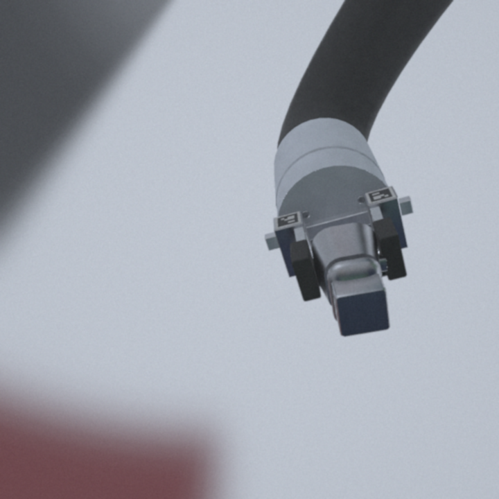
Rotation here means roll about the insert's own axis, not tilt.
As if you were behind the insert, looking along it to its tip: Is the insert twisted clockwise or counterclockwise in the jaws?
counterclockwise
